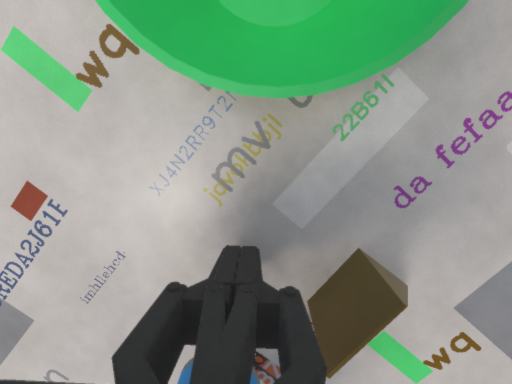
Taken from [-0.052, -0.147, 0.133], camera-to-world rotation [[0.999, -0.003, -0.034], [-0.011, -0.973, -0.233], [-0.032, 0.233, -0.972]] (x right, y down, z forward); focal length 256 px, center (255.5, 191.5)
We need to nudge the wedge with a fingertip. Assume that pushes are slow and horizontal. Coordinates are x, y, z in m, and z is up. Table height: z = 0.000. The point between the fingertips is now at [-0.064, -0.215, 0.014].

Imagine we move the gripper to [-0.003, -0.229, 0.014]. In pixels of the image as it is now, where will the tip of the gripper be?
[358, 291]

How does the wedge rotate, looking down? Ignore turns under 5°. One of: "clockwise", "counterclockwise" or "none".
clockwise
